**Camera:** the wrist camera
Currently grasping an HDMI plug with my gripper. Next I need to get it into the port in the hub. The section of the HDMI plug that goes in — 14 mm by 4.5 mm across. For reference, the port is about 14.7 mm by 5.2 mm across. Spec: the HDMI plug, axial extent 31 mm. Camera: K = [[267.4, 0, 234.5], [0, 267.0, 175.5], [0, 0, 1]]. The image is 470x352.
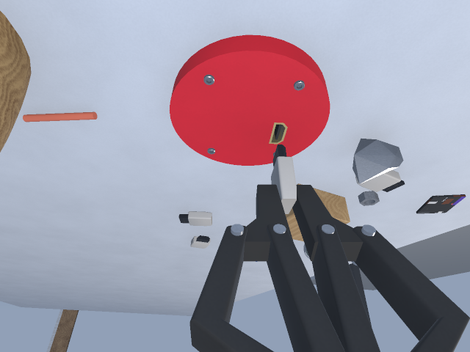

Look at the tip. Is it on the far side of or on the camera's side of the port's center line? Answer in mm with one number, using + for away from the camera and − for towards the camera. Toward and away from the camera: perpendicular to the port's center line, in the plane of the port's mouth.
4
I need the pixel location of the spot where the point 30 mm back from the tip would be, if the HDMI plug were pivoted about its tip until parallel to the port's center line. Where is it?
(283, 204)
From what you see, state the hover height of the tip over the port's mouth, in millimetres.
9 mm
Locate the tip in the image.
(279, 152)
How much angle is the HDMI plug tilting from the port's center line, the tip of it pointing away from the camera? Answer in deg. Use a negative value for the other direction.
-2
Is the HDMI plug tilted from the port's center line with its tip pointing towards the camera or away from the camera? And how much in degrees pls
towards, 2 degrees
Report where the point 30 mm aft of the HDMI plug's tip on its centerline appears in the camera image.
(285, 205)
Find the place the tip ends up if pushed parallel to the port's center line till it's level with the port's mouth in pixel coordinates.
(278, 138)
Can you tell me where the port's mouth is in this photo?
(278, 133)
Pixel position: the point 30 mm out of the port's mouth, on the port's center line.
(282, 182)
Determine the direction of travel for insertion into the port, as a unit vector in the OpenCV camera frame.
[0.02, -0.85, 0.53]
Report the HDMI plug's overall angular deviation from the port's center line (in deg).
2 degrees
